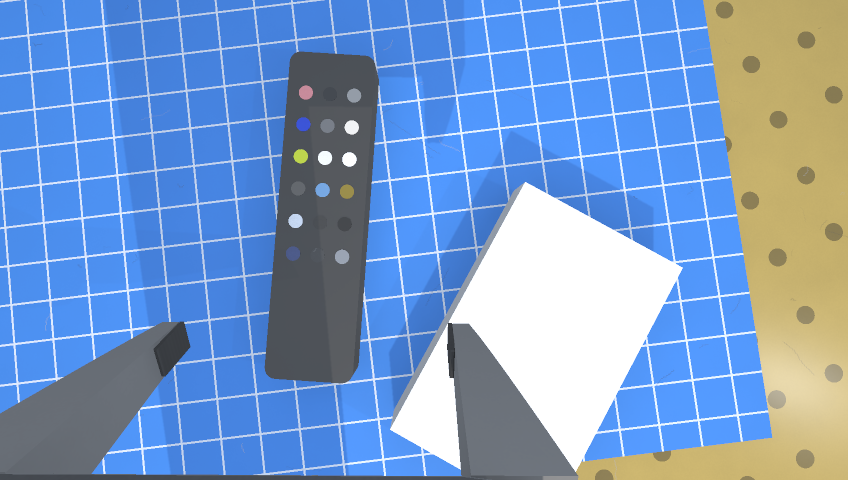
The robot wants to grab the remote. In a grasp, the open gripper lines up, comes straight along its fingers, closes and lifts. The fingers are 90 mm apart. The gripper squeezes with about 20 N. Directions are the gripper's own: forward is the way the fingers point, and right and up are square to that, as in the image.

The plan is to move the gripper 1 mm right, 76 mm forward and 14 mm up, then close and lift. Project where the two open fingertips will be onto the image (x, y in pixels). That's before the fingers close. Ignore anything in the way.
(264, 222) and (443, 223)

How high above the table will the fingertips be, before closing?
11 mm

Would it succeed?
Yes.
